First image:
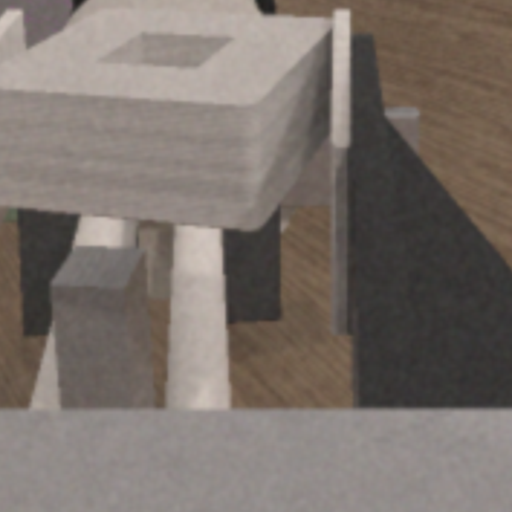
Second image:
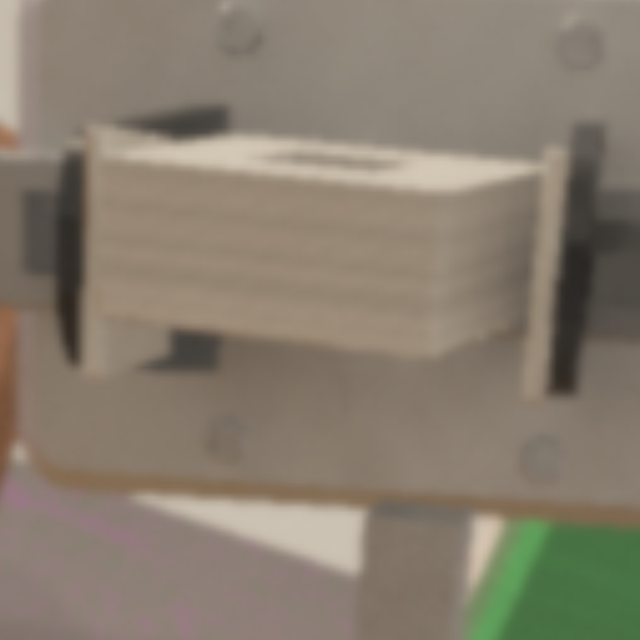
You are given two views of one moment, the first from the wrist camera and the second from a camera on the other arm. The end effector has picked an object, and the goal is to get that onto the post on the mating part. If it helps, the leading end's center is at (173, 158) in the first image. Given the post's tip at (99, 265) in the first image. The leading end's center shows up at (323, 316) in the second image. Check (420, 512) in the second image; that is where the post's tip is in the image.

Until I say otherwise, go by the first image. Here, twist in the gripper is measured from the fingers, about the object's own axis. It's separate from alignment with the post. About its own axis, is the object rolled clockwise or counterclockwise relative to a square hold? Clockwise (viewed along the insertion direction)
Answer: clockwise

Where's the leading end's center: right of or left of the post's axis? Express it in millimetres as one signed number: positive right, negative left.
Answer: +8

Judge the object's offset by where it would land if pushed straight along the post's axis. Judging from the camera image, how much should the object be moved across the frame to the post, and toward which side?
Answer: 8 mm toward the left

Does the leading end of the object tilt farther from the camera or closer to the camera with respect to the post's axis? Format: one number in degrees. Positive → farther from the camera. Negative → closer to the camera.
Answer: -3

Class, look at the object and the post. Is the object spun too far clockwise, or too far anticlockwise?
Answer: clockwise

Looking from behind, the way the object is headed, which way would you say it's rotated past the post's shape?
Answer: Clockwise.

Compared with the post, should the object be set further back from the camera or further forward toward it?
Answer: Further back

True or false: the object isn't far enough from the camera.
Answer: True

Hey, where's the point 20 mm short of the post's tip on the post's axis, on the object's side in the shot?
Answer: (85, 79)

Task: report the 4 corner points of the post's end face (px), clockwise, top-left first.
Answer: (76, 245), (145, 248), (123, 288), (49, 284)

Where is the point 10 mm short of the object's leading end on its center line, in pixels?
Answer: (168, 57)

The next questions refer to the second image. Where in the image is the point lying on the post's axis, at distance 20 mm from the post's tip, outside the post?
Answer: (443, 229)

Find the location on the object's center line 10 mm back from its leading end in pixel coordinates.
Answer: (332, 172)

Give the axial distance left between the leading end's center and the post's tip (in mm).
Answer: 13 mm

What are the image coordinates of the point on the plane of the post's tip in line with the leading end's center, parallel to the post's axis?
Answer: (312, 496)

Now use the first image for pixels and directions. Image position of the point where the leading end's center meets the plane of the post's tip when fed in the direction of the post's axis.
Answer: (180, 284)

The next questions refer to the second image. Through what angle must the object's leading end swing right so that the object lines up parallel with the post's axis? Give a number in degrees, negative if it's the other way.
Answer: +1
